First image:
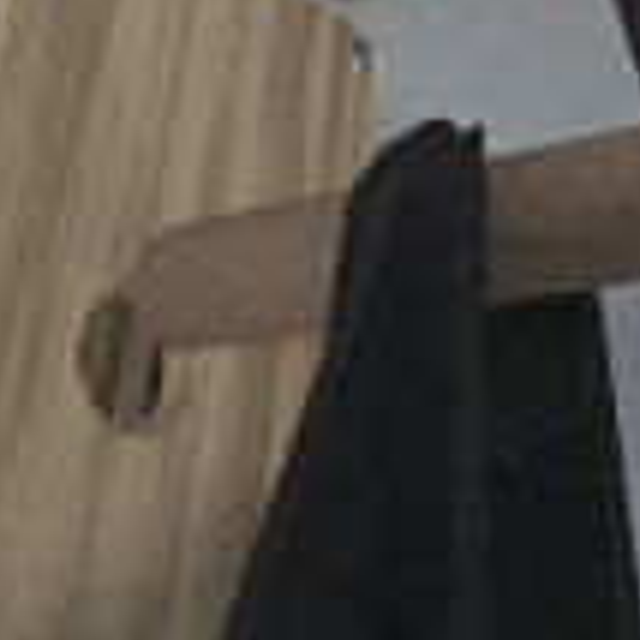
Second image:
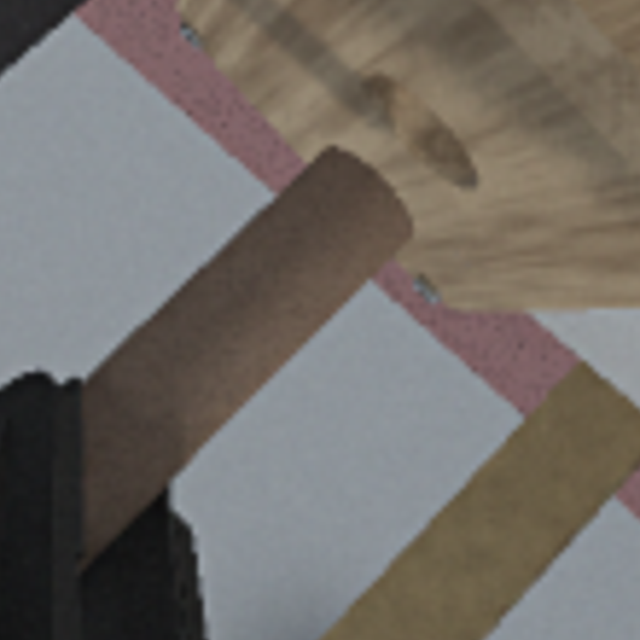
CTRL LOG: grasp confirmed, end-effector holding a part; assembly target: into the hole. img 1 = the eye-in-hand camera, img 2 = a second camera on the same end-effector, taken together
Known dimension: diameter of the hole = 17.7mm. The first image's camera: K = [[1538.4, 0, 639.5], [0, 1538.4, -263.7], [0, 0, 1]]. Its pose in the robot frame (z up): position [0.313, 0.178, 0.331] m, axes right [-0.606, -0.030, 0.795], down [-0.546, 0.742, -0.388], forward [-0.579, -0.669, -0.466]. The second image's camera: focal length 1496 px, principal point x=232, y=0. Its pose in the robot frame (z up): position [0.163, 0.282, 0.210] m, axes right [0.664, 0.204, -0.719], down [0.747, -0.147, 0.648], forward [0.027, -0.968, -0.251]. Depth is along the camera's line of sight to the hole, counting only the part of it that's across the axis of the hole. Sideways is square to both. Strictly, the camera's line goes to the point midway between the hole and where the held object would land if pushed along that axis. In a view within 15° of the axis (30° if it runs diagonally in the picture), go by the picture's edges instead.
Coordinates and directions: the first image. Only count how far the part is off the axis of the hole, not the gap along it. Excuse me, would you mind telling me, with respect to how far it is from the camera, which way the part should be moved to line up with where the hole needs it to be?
Nearer the camera
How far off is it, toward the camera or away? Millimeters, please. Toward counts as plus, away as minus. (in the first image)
-1.3 mm
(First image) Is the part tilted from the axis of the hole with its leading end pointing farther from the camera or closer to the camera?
Farther
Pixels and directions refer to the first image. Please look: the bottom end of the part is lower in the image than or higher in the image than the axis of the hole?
Higher
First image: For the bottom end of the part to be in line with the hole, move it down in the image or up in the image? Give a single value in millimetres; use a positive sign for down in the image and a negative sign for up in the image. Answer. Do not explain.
6.6
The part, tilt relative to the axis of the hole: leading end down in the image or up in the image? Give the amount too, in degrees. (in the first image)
Up, 5°
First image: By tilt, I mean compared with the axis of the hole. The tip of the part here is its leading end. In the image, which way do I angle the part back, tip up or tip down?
Tip down
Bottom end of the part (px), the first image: x=184, y=285
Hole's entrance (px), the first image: x=144, y=354
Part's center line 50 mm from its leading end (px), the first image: x=476, y=232
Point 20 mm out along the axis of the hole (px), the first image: x=250, y=321
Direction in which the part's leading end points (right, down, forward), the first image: [-0.80, 0.30, 0.52]
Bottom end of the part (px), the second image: x=368, y=192
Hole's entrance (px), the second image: x=418, y=129
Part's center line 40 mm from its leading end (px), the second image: x=134, y=421
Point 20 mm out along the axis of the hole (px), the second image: x=302, y=242
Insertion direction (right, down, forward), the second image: [0.72, -0.65, 0.25]
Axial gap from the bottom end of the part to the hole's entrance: 8.4 mm
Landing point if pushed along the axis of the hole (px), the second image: x=414, y=147
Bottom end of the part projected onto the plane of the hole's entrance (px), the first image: x=141, y=300
